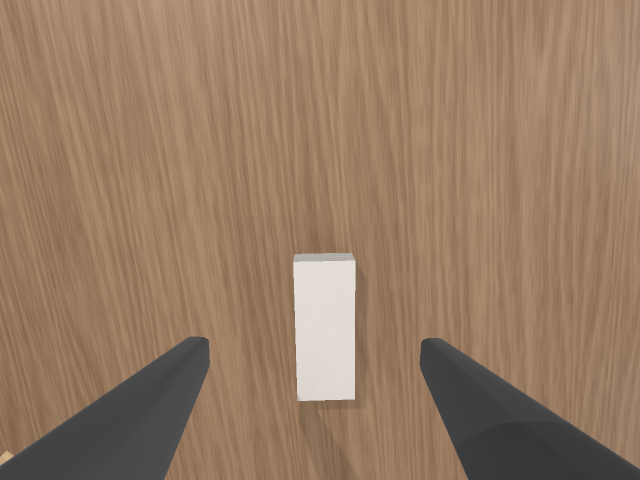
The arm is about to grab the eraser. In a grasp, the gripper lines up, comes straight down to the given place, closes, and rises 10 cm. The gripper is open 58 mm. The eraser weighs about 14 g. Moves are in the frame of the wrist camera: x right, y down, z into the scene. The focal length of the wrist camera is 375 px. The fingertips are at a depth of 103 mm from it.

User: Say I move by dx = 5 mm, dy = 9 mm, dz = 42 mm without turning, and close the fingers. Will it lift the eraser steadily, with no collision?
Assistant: No.

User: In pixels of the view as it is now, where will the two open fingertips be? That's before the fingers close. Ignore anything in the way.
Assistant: [253, 344] and [403, 345]

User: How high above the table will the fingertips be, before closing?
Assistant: 17 mm

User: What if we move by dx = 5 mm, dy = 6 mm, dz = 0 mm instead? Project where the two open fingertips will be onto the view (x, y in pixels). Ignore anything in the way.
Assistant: [227, 375] and [437, 376]

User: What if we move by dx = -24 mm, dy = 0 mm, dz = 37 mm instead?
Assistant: [174, 322] and [330, 323]
